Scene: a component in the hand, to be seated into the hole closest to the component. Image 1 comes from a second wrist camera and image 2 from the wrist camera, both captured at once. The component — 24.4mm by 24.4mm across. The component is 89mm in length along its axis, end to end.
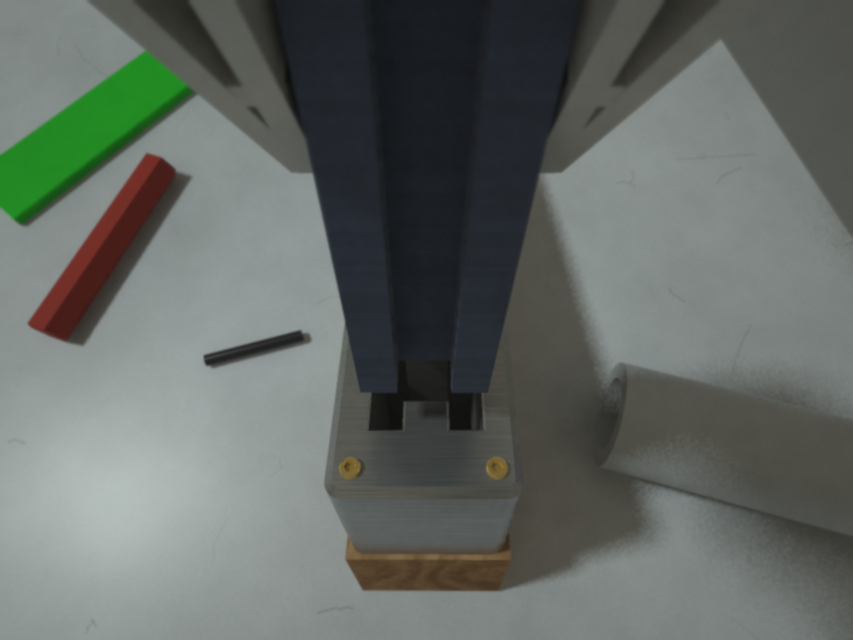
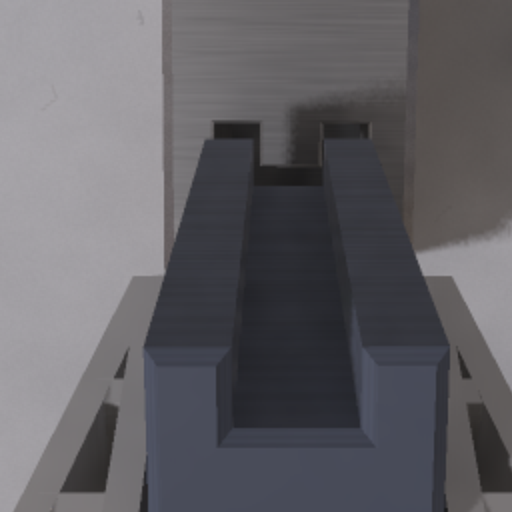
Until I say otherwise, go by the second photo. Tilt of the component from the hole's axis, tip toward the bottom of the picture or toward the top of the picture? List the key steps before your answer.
Tip at (288,217)
50 mm back along its center line: (291,330)
If it were straight, that would be at (277,299)
The difference has a component of 30.6 px toward the bottom of the picture
At about 8.71 px/mm, that's 30.6 / 8.71 = 3.5 mm
Its back end leans asin(3.5 / 50) = 4° that way, so its tip points toward the top of the picture
Answer: up
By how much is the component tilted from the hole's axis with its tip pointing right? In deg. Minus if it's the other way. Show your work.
Tip at (288,217)
50 mm back along its center line: (291,330)
If it were straight, that would be at (277,299)
The difference has a component of 13.9 px right
At about 9.0 px/mm, that's 13.9 / 9.0 = 1.5 mm
Its back end leans asin(1.5 / 50) = 2° that way, so its tip points left
Answer: -2
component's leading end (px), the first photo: (424,341)
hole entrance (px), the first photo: (426,379)
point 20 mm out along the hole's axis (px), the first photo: (424,326)
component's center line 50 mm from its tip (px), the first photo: (425,137)
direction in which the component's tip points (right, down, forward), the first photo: [-0.01, 0.56, 0.83]
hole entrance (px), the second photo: (290,200)
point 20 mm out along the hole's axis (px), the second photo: (287,223)
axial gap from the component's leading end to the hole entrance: 15.0 mm
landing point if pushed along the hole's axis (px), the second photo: (290,200)
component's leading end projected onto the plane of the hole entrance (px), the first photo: (426,379)
